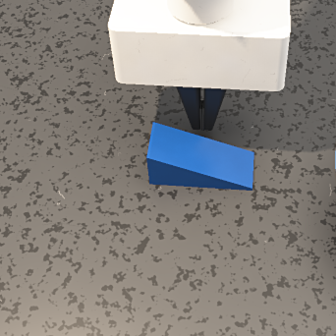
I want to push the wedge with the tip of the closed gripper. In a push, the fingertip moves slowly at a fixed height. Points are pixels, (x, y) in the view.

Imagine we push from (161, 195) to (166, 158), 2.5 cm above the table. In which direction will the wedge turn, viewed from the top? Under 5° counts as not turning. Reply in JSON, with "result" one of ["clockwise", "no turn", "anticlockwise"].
{"result": "clockwise"}

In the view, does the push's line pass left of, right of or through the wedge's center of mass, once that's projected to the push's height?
Left of it

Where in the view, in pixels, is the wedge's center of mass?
(188, 159)
